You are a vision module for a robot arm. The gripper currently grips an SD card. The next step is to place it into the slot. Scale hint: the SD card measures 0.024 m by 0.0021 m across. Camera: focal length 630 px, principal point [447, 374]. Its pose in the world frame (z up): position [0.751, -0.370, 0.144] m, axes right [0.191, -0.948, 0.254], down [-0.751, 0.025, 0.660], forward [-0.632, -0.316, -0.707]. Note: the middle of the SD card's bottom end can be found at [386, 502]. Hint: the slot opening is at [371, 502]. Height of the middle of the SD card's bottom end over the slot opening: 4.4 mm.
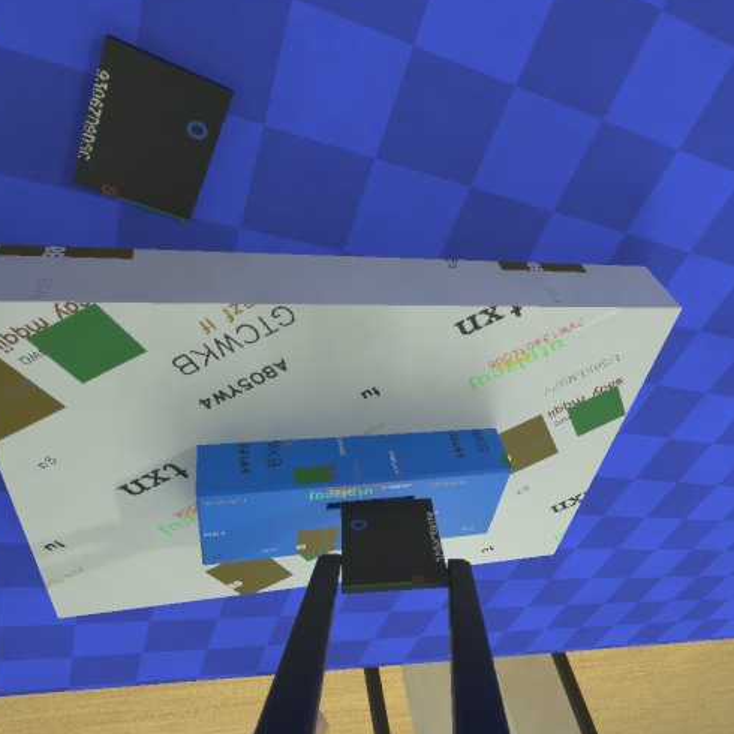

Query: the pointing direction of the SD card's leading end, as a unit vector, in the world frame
[-0.29, -0.15, -0.95]
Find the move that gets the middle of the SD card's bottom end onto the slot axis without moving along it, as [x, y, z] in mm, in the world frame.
[-5.4, 2.7, 0.0]
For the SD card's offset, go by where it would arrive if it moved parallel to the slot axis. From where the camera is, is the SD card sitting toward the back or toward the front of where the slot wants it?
front
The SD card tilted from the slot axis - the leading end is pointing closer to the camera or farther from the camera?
farther
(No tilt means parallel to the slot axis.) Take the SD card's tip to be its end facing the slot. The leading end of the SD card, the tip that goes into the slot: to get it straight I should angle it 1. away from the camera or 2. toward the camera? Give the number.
2
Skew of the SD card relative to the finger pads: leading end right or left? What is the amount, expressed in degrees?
7.0° left
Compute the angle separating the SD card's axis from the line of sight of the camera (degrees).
36.0
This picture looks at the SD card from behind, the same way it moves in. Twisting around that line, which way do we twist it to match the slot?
Clockwise.
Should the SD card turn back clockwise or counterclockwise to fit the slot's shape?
clockwise
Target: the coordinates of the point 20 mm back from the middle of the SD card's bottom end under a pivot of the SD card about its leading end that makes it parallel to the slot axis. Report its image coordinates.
[401, 567]
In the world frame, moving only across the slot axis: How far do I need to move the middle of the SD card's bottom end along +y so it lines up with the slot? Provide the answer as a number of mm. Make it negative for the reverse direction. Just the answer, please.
2.7
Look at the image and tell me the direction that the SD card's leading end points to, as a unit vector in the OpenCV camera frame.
[-0.16, -0.41, 0.90]
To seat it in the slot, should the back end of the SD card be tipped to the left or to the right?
right
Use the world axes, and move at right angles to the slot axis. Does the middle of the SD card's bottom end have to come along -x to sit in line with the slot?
yes
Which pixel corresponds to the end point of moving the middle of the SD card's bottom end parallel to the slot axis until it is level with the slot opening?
[383, 489]
